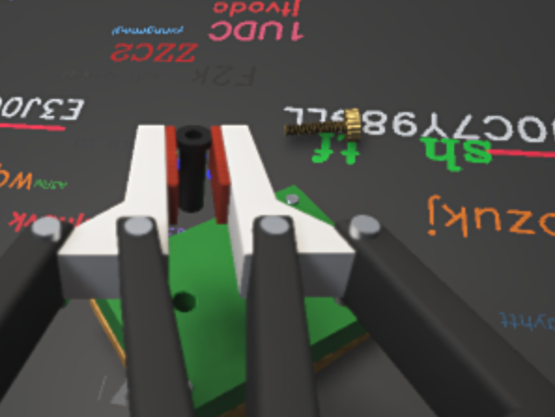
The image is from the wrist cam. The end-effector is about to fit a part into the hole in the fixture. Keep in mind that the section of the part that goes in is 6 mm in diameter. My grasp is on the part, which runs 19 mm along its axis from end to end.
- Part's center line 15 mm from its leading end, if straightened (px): (194, 156)
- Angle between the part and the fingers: 90°
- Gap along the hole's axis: 35.5 mm
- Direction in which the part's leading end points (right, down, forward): [0.00, 0.80, 0.60]

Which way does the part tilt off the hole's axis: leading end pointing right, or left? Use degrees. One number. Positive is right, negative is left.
+2

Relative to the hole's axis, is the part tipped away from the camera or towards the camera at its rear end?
Away

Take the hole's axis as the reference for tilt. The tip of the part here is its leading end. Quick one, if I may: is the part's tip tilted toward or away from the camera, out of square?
Toward
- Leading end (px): (190, 204)
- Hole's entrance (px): (184, 301)
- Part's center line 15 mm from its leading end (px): (192, 151)
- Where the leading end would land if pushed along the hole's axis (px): (183, 293)

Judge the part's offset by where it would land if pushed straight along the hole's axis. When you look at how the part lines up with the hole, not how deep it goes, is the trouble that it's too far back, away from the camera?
Yes

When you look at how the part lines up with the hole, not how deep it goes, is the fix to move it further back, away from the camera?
No
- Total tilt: 8°
